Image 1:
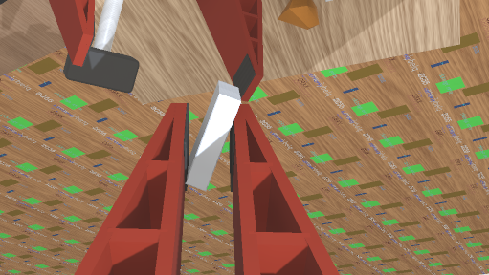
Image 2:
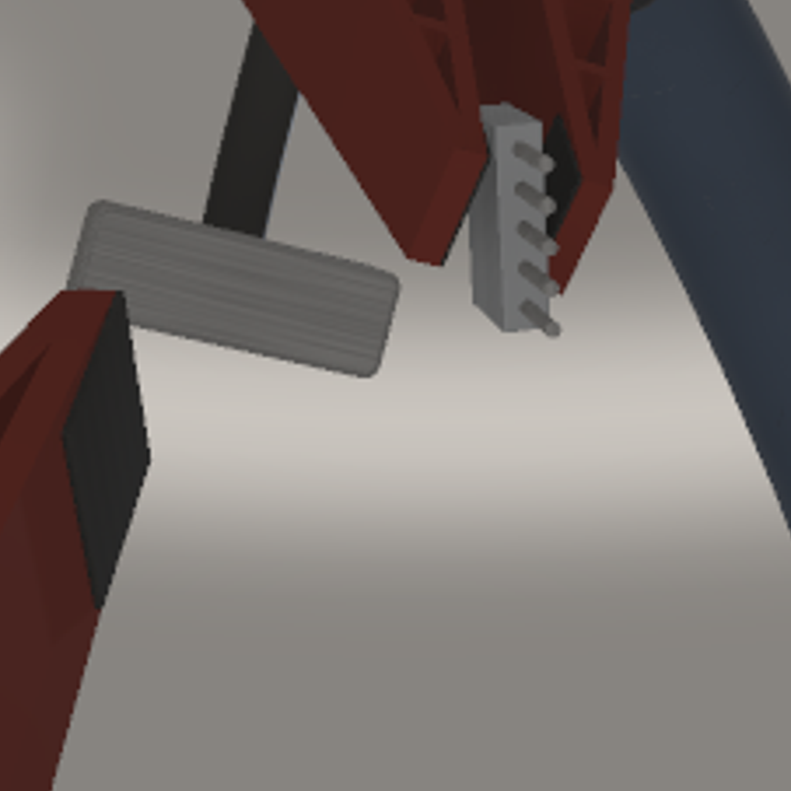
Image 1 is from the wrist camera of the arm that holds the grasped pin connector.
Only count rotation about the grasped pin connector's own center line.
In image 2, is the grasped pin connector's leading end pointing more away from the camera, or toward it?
toward

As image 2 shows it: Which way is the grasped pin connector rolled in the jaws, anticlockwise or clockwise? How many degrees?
anticlockwise, 20°
